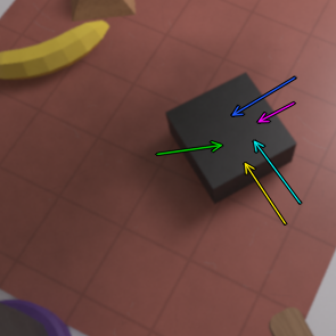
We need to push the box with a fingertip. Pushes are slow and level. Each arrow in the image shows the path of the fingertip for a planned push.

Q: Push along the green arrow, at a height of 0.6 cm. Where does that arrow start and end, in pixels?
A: From (157, 154) to (221, 145)

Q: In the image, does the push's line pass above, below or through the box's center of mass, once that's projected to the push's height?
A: Through it

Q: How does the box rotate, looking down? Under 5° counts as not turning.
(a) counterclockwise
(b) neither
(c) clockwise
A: b
